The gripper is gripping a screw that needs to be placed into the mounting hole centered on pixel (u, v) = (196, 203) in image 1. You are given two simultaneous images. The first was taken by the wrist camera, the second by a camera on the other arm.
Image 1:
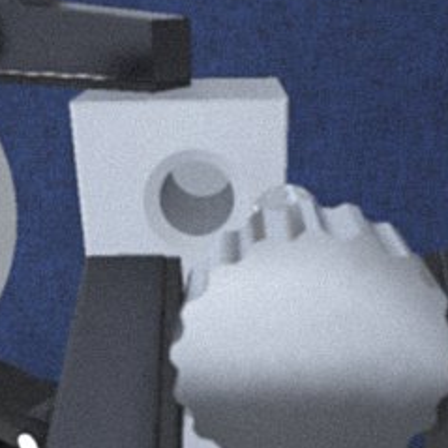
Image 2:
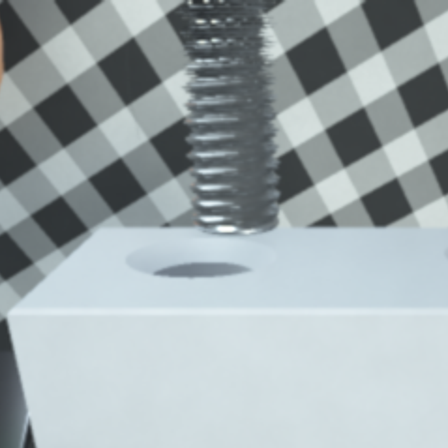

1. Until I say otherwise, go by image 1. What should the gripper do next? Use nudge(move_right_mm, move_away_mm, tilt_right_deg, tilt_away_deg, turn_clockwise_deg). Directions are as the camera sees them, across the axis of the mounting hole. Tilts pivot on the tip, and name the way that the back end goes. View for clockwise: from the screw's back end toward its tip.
nudge(-12.1, -2.9, 1, 0, 0)
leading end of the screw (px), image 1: (284, 219)
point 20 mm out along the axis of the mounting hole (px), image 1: (188, 249)
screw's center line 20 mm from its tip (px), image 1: (294, 269)
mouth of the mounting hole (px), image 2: (201, 256)
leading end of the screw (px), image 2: (236, 225)
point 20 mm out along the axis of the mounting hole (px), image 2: (183, 12)
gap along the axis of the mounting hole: 0.02 cm
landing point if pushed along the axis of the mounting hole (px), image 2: (236, 227)
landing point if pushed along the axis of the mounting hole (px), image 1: (284, 218)
